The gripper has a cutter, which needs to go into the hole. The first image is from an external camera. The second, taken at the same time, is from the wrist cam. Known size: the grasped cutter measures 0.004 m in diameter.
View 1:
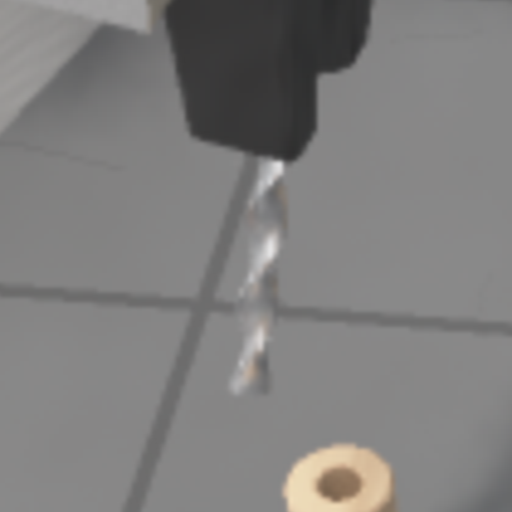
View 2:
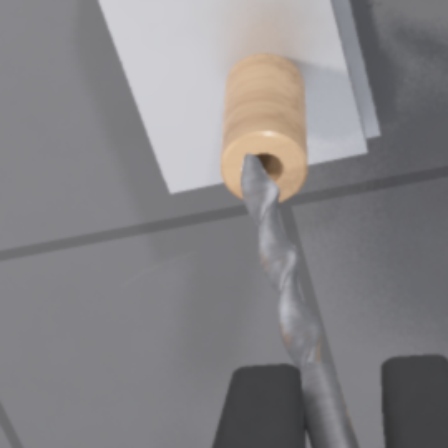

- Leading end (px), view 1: [248, 390]
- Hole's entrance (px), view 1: [339, 482]
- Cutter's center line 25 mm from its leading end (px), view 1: [269, 177]
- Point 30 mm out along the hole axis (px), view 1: [306, 260]
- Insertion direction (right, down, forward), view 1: [-0.01, 0.73, 0.68]
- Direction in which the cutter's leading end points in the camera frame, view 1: [-0.18, 0.81, 0.56]
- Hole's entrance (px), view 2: [264, 170]
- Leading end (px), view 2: [253, 166]
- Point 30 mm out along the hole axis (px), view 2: [262, 334]
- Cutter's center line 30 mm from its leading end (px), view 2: [313, 372]
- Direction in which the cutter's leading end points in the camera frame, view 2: [-0.24, -0.68, 0.69]
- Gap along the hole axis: 11 mm
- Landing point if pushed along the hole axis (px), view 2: [254, 113]
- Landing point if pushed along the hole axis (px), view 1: [262, 470]

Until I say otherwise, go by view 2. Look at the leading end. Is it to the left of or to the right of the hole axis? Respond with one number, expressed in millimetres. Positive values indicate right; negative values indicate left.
-1

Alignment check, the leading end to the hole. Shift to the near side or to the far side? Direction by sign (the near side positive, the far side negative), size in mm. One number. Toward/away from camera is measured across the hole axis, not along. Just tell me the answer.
-8

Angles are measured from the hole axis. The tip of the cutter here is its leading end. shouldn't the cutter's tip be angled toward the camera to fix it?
no

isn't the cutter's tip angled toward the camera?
yes

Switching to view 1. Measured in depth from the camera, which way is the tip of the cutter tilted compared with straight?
Toward the camera

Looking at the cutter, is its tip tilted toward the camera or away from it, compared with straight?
toward

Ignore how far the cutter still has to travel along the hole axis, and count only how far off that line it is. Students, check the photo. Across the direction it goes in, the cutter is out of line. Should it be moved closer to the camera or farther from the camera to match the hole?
Closer

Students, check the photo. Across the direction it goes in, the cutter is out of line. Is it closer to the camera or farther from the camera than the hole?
Farther

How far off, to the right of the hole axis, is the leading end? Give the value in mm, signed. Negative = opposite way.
-7

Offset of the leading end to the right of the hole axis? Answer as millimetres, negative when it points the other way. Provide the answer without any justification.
-7
